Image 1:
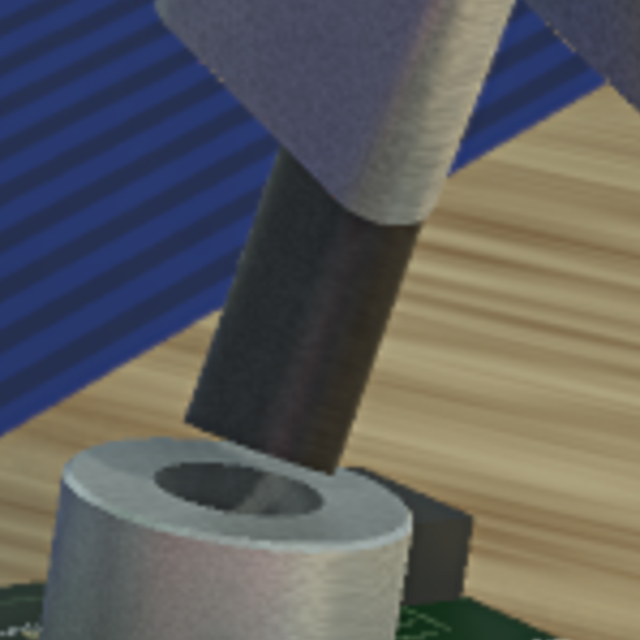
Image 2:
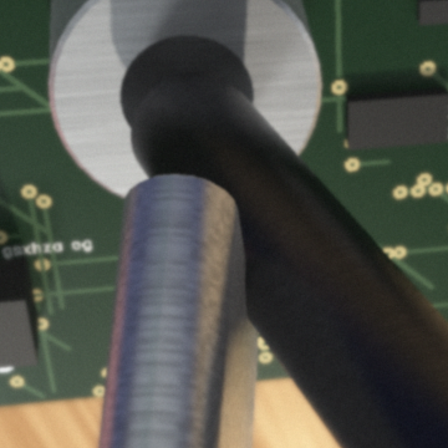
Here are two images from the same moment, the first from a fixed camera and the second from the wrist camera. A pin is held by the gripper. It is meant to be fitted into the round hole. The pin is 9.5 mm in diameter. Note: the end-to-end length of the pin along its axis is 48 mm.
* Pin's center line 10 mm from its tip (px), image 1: (315, 287)
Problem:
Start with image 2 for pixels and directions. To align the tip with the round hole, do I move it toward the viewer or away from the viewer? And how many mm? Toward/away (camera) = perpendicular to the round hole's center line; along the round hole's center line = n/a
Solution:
1.2 mm toward
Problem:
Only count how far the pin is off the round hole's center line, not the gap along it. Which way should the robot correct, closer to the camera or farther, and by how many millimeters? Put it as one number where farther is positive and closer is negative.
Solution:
-1.2 mm
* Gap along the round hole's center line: 2.9 mm
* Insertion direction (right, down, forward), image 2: [-0.14, -0.65, 0.75]
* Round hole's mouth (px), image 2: (187, 97)
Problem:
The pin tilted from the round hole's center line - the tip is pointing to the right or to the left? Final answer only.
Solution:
Left
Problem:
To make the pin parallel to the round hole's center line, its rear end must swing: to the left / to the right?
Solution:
Left
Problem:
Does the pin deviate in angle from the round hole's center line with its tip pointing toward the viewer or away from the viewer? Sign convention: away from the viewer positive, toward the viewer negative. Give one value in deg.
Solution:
1
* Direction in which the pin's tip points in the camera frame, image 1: [-0.33, 0.94, 0.01]
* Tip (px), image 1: (259, 448)
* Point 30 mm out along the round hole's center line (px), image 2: (216, 330)
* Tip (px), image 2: (190, 129)
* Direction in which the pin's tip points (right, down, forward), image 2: [-0.41, -0.57, 0.71]
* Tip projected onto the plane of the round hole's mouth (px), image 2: (188, 111)
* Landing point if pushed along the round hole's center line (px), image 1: (252, 495)
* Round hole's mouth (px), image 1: (239, 489)
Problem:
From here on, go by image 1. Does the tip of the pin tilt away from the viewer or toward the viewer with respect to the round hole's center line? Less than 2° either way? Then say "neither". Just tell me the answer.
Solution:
Toward
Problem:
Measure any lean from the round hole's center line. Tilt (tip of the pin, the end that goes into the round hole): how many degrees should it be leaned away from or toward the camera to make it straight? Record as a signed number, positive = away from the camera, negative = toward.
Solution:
13°
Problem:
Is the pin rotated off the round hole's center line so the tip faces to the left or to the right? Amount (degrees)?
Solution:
11° left
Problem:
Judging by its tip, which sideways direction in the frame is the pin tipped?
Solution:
Left
